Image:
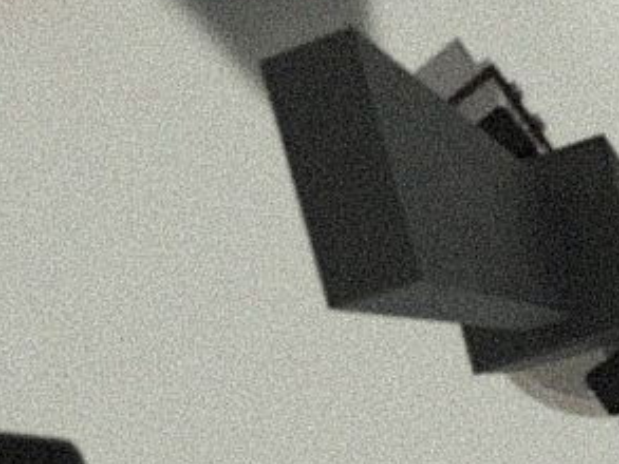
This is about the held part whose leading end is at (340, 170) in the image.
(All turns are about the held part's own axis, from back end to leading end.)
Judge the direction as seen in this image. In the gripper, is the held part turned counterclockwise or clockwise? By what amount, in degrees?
20.1° clockwise
